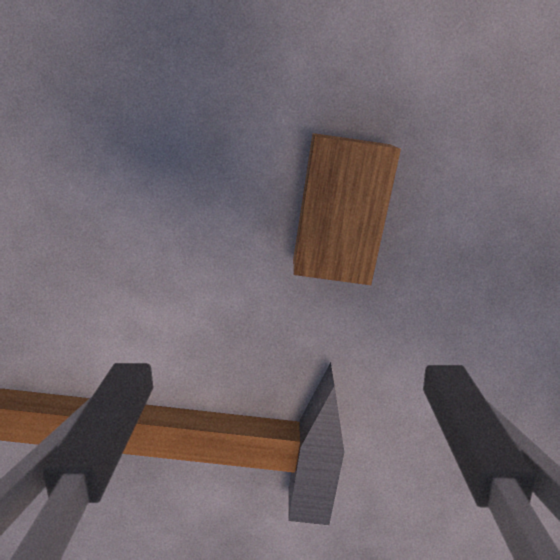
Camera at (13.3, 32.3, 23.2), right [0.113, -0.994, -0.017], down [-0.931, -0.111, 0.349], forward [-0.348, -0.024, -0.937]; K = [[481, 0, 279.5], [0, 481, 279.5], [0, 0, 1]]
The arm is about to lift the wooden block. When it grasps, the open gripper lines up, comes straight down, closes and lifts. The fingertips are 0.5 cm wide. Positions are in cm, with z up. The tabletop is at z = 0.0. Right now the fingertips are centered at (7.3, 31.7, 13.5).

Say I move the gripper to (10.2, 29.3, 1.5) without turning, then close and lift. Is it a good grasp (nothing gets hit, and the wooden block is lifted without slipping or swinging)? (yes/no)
yes

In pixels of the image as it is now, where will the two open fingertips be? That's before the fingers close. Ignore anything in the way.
(276, 182) and (417, 182)

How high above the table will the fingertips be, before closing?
1.5 cm

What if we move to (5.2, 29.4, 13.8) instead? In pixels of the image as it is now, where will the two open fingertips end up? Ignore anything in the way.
(240, 465) and (499, 467)
